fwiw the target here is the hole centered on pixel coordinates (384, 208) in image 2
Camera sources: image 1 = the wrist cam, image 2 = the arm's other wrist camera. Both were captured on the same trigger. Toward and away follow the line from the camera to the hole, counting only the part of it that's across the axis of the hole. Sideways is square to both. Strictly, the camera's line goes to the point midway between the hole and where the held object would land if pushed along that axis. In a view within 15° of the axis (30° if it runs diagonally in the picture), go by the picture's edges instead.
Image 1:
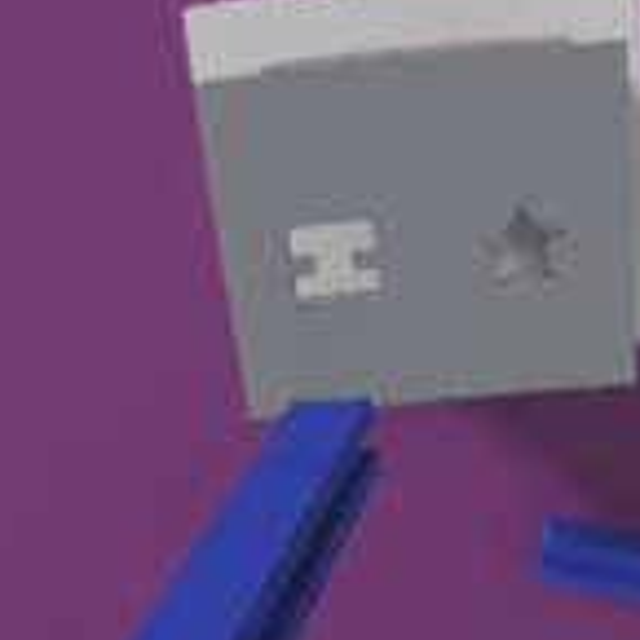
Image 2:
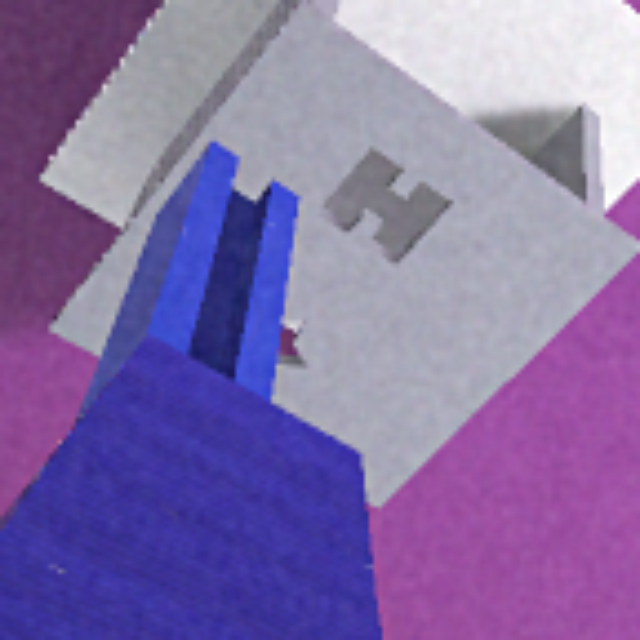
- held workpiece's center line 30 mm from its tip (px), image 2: [192, 339]
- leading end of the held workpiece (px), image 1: [338, 435]
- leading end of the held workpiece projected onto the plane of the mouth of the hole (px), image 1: [348, 379]
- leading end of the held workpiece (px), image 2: [228, 206]
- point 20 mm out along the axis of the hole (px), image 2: [364, 308]
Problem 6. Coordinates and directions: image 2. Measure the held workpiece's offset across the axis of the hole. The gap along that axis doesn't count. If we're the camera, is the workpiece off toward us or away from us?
toward us
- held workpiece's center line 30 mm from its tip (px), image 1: [254, 576]
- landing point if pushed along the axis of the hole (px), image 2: [259, 124]
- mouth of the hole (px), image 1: [333, 265]
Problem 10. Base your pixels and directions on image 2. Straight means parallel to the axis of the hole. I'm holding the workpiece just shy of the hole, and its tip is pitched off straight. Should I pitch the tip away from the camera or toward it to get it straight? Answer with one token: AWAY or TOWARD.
TOWARD
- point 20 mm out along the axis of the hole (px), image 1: [317, 315]
